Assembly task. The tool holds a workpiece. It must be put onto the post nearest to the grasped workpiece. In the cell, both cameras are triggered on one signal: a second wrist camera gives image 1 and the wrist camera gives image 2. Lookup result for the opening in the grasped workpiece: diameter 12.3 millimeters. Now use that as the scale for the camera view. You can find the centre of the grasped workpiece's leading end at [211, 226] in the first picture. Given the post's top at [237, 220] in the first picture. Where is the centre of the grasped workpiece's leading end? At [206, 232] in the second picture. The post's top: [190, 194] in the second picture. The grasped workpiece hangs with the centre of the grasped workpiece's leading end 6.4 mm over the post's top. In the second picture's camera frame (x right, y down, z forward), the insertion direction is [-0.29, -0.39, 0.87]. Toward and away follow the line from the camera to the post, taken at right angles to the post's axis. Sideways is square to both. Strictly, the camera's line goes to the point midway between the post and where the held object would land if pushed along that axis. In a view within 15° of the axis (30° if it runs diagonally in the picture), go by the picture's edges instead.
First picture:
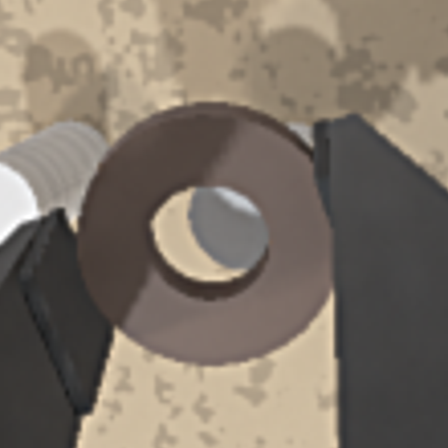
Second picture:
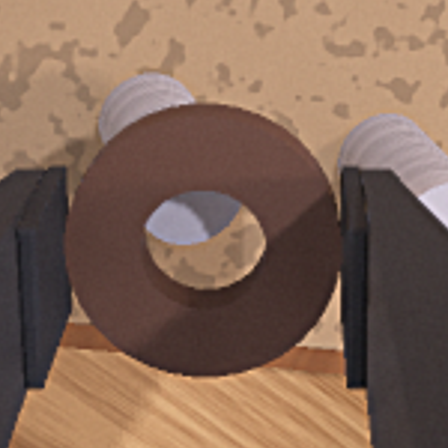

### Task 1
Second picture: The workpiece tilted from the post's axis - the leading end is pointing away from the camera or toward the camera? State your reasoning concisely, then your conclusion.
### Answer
Leading end at [206, 232]
10 mm back along its center line: [200, 267]
If it were straight, that would be at [231, 277]
The difference has a component of 21.6 px toward the camera
At about 9.01 px/mm, that's 21.6 / 9.01 = 2.4 mm
Its back end leans asin(2.4 / 10) = 14° that way, so its leading end points away from the camera
Answer: away
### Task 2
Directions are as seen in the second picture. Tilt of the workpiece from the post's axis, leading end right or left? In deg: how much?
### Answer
right, 12°
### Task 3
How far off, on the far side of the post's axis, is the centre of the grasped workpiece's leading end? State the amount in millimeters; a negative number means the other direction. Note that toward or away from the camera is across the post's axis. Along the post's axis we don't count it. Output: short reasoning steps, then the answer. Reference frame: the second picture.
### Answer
The second picture: leading end at [206, 232], post at [190, 194]
The first picture: leading end at [211, 226], post at [237, 220]
Let g be the gap along the axis, d the offset away from the second picture's camera, and s the offset to the right in the second picture
s ≈ -0.5 mm
In the second picture it looks 4.1 mm out along the axis: 0.47 g + 0.88 d = 4.1
In the first picture it looks -1.2 mm across the axis (down is positive): -1.0 d + 0.04 s = -1.2
Solving: g = 6.5 mm, d = 1.2 mm
Answer: 1.2
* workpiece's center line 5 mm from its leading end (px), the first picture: [209, 243]
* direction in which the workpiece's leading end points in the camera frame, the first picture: [0.00, -0.29, 0.96]
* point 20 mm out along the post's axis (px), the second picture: [240, 283]
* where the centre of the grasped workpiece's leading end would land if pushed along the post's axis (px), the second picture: [191, 205]
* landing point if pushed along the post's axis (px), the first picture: [233, 209]
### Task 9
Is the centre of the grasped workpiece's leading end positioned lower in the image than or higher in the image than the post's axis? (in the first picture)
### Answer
higher
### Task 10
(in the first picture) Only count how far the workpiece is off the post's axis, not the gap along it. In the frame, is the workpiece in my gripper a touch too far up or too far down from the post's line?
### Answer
up
